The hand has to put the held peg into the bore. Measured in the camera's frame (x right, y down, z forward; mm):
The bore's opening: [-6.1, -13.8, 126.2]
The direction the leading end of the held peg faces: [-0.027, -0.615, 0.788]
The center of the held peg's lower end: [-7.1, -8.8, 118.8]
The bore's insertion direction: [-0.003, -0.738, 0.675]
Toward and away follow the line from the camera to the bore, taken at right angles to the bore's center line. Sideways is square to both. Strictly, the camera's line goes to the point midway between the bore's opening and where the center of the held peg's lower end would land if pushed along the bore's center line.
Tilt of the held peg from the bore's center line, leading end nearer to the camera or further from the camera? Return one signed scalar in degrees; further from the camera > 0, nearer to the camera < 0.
+10
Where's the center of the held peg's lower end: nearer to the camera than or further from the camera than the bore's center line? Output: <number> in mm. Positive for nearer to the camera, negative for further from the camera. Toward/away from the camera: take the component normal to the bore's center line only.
+2
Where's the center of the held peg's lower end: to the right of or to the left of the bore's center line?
Left
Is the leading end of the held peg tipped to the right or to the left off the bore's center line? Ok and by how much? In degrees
Left, 1°
